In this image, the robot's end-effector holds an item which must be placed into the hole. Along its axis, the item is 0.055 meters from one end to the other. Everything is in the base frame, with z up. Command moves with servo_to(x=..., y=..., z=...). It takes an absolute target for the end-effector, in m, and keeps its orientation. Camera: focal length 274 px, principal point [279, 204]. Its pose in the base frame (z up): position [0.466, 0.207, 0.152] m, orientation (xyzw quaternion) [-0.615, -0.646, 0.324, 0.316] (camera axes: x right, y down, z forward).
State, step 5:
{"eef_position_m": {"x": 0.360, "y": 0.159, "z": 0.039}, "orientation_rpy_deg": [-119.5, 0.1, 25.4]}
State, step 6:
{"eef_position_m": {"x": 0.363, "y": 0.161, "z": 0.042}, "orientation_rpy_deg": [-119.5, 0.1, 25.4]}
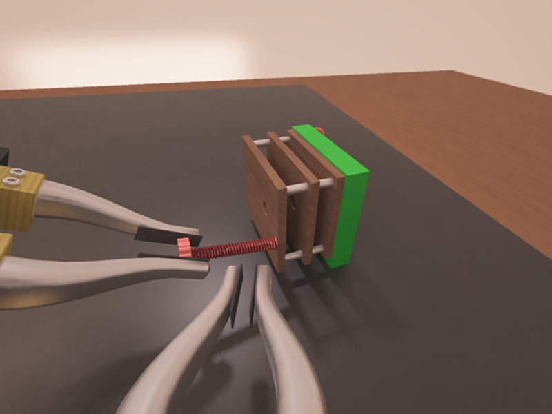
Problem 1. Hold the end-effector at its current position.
servo_to(x=0.363, y=0.161, z=0.042)

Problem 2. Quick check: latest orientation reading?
[-119.5, 0.1, 25.4]
